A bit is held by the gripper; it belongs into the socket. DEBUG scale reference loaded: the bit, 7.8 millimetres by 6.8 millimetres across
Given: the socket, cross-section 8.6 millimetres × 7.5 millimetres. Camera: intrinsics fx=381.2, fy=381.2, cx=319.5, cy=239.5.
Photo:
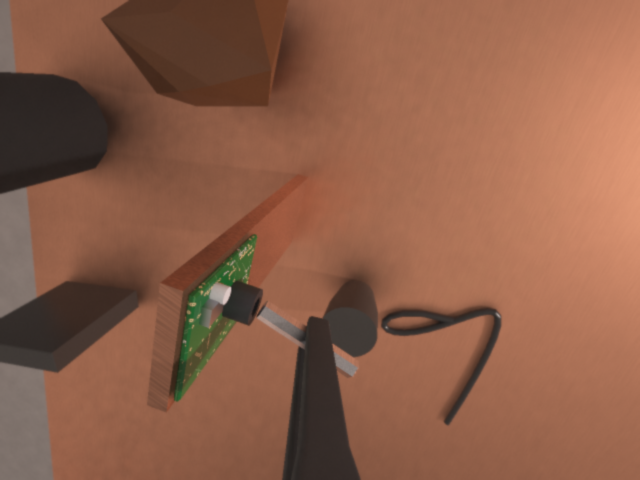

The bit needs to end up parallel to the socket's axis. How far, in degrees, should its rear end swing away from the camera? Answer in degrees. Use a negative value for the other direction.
-15.0
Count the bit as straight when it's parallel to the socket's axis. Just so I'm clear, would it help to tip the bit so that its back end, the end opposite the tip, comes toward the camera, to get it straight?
Yes
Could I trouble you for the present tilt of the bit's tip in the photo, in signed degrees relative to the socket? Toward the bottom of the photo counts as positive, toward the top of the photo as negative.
-13.9°
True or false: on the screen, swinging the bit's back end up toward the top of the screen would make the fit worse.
False
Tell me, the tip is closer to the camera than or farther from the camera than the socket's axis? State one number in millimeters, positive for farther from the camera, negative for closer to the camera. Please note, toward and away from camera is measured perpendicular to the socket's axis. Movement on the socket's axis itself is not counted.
0.2
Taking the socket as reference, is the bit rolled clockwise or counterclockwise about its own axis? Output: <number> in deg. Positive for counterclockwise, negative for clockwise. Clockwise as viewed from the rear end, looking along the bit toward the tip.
0.0
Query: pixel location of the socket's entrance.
x=255, y=307
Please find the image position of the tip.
x=261, y=308
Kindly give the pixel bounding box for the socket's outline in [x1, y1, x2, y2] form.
[251, 297, 259, 317]
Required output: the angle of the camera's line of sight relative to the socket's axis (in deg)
79.5
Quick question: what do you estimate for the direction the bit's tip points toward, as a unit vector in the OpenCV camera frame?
[-0.81, -0.57, -0.11]
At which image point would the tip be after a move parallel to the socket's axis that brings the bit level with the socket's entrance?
x=256, y=306
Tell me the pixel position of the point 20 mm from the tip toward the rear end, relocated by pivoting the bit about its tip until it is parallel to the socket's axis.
x=311, y=326
